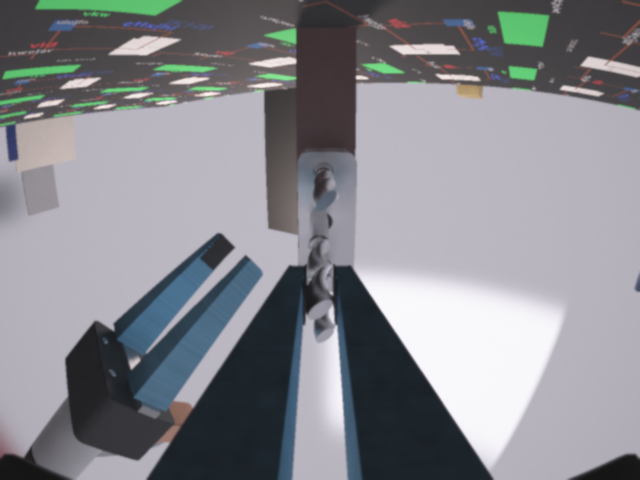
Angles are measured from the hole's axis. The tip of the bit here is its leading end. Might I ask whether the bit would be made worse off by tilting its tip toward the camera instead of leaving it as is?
Yes

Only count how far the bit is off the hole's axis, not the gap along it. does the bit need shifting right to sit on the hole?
yes

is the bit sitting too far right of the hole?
no

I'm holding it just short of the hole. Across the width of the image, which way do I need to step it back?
To the right.

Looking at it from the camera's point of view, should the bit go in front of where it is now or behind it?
behind
